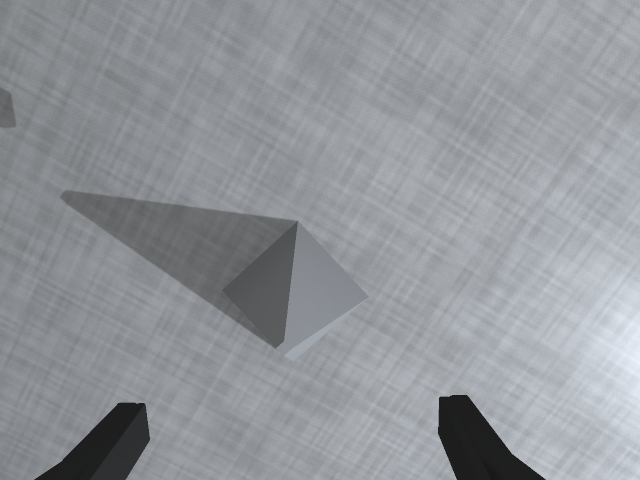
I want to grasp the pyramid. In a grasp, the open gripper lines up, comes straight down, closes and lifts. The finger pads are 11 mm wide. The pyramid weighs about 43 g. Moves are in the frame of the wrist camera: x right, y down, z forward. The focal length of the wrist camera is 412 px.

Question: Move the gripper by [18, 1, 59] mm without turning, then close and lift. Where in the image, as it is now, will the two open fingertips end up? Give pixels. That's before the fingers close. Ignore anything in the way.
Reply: [255, 357] and [440, 352]

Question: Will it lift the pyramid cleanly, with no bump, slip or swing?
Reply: No.

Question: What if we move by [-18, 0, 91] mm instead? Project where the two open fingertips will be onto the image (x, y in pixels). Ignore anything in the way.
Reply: [191, 336] and [345, 332]

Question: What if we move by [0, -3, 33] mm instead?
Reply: [189, 370] and [409, 364]

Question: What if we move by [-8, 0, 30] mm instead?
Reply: [162, 380] and [387, 375]

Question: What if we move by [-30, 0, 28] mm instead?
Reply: [90, 383] and [318, 377]
